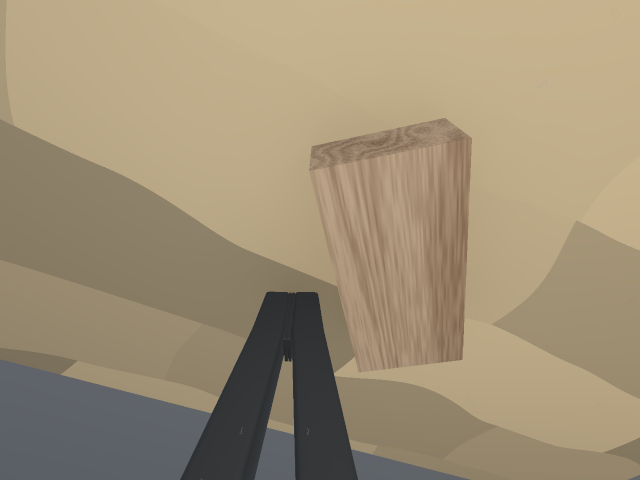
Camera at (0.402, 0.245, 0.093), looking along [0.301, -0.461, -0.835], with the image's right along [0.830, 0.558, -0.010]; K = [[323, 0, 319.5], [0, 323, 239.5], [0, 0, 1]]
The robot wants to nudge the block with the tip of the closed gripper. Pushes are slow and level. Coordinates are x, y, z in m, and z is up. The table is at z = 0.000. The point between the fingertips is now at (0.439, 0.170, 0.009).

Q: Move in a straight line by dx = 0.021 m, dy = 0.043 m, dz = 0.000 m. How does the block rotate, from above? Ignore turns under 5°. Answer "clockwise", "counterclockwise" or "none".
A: none

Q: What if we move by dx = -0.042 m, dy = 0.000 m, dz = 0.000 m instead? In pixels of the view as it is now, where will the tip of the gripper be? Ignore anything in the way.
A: (180, 249)

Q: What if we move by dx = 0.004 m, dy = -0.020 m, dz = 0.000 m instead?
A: (274, 337)

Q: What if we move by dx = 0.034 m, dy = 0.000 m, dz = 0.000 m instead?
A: (367, 339)
